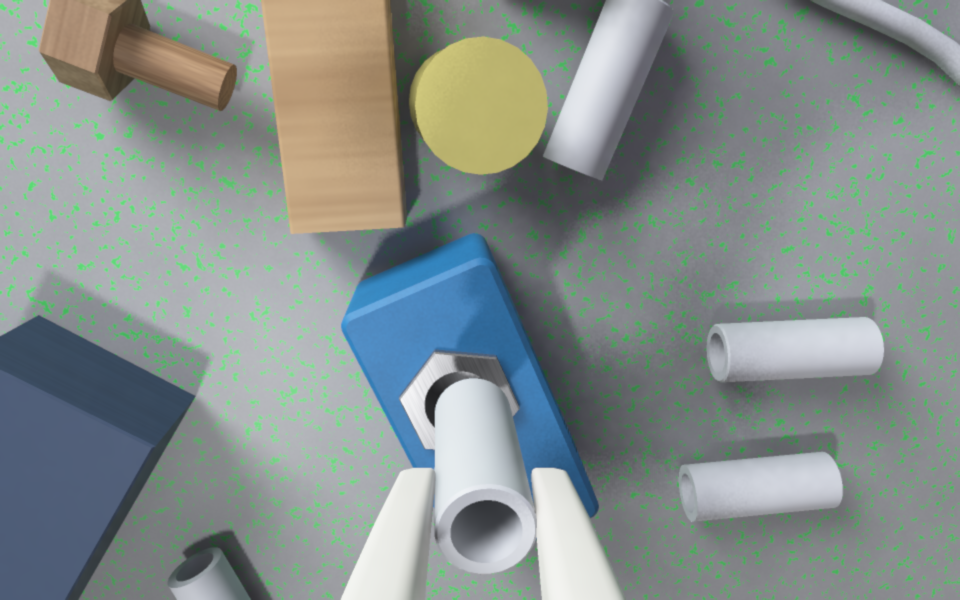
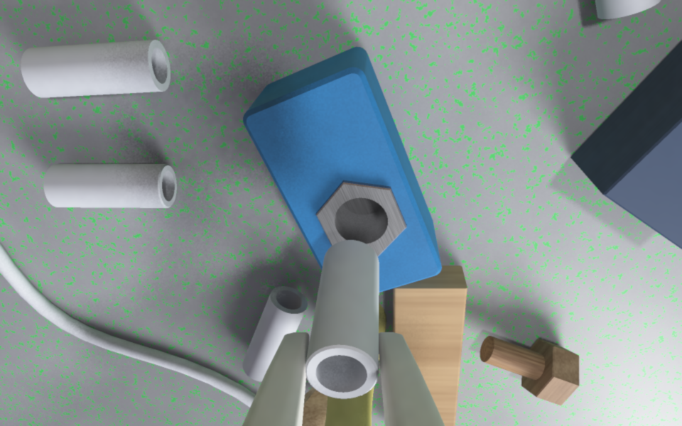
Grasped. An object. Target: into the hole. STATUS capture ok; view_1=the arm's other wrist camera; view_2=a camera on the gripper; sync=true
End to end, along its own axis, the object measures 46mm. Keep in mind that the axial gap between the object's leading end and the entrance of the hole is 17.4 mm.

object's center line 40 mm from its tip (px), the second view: [343, 354]
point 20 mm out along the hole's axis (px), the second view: [359, 253]
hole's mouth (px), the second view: [361, 221]
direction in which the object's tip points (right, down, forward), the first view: [-0.06, -0.28, 0.96]
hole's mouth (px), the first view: [459, 404]
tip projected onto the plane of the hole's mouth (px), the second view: [353, 235]
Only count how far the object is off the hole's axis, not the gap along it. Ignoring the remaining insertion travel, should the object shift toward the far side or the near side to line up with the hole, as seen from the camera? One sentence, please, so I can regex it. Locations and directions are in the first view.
It should shift toward the far side.
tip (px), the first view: [473, 413]
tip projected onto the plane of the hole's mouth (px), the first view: [469, 384]
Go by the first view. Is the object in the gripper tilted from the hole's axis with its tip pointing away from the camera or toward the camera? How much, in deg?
0.0°
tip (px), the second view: [351, 263]
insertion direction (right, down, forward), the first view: [-0.06, -0.28, 0.96]
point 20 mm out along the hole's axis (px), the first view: [462, 441]
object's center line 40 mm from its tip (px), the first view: [484, 510]
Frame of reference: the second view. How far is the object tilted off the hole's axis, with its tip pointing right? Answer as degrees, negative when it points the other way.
0.0
